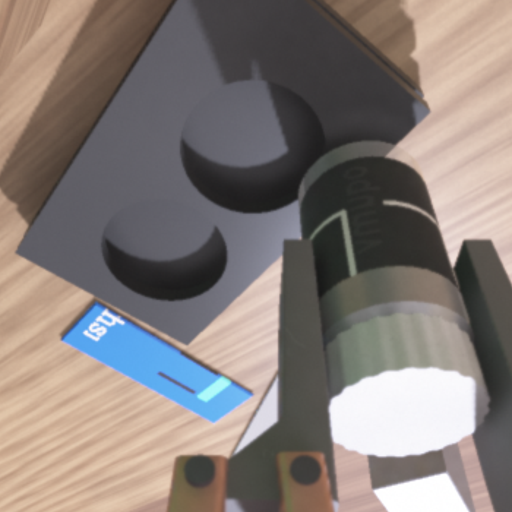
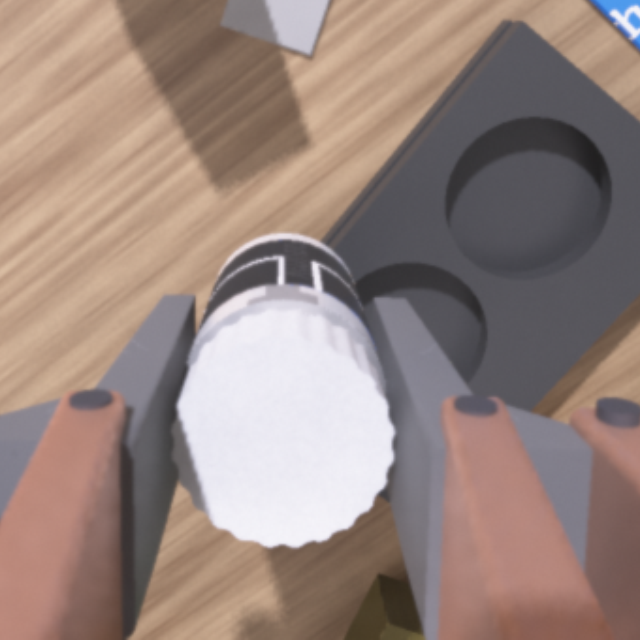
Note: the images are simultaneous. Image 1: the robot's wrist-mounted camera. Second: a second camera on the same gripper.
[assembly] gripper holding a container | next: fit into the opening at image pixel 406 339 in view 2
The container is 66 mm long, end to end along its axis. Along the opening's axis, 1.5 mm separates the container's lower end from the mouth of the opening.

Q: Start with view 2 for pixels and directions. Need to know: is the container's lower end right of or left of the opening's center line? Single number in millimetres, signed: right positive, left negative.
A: -23
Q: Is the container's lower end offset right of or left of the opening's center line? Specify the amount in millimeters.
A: Left, 23 mm
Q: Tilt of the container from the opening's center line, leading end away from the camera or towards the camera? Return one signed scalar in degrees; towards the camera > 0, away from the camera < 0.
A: -6
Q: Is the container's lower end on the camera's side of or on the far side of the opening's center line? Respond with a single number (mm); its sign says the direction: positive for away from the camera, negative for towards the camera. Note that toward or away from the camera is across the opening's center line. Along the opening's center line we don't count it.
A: -16
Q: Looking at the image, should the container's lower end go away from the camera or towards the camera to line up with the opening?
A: Away
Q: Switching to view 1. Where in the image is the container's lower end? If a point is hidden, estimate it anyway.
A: (359, 190)
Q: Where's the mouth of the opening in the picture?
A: (252, 152)
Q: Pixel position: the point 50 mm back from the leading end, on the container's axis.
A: (390, 346)
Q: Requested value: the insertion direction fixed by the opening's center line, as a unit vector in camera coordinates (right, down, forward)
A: [0.04, -0.69, 0.72]
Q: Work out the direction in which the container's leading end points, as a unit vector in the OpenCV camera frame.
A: [0.01, -0.75, 0.66]
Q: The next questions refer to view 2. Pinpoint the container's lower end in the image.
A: (284, 302)
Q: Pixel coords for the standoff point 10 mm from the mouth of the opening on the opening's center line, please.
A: (415, 359)
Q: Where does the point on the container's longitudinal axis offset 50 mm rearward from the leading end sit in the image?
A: (283, 394)
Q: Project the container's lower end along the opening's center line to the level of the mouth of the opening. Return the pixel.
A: (284, 299)
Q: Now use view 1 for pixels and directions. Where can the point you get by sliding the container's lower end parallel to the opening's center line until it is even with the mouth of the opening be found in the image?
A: (358, 187)
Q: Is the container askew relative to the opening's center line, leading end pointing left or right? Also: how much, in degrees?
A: Left, 1 degree
